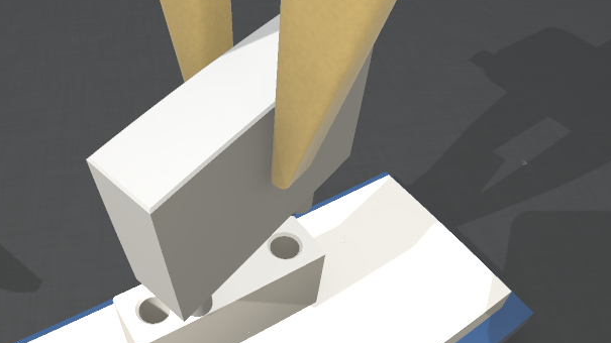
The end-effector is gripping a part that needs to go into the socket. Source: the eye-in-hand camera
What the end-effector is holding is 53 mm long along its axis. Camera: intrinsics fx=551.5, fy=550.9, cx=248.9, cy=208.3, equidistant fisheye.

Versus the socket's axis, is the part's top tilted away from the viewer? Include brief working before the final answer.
If it were straight, the part would be seen about 39° from end-on
It's seen about 28° from end-on
Its top leans 39 - 28 = 11° toward the viewer, so its bottom points away from the viewer
Answer: No
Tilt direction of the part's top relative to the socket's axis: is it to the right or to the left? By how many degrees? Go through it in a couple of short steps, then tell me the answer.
Bottom at [250, 251]
50 mm back along its center line: [248, 92]
If it were straight, that would be at [254, 54]
The difference has a component of 7.7 px to the left
At about 6.55 px/mm, that's 7.7 / 6.55 = 1.2 mm
Its top leans asin(1.2 / 50) = 1° that way, so its bottom points to the right
Answer: 1° left
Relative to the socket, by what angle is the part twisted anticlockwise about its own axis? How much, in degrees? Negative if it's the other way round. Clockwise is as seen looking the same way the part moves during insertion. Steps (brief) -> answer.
Across its bottom, its midline runs from [240, 243] to [261, 259]
Matched to the socket, that would run from [243, 241] to [257, 262]
So it's rolled about 17° anticlockwise
Answer: +17
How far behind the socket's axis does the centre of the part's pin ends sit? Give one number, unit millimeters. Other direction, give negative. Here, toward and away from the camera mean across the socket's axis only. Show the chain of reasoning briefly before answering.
Bottom at [250, 251], socket at [222, 276]
Gap along the axis ≈ 3.2 mm
Pushed straight in, it lands at [250, 260]
Its miss has a component of 15.1 px away from the viewer
Scale that way ≈ 3.57 px/mm
Offset = 15.1 / 3.57 = 4.2 mm
Answer: +4.2
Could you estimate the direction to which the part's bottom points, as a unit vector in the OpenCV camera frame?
[0.01, 0.53, 0.85]
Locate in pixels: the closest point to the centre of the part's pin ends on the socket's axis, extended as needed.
[221, 267]
